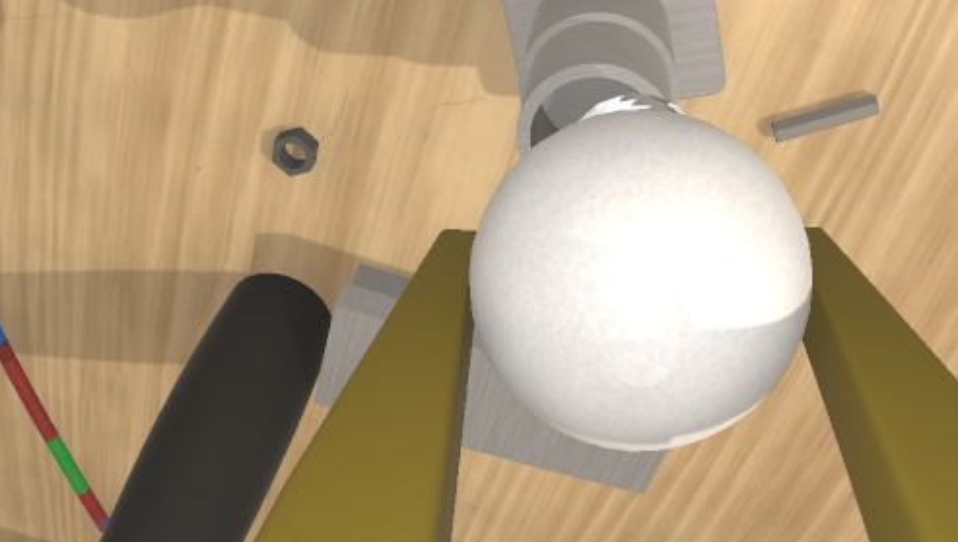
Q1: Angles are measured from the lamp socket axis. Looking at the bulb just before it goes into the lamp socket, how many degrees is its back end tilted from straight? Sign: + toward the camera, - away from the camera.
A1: +10°
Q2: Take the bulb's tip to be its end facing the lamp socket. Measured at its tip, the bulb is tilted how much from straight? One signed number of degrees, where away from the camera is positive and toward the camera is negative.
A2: +10°
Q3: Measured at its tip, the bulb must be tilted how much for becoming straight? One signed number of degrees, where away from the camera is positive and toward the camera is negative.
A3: -10°
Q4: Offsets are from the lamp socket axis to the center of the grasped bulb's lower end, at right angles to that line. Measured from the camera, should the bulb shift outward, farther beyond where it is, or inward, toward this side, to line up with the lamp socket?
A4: Outward
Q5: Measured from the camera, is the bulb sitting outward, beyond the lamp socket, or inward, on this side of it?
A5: Inward
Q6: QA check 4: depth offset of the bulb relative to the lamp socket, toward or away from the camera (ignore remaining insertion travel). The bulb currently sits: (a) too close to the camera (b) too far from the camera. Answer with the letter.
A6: a
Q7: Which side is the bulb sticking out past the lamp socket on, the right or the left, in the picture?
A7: right
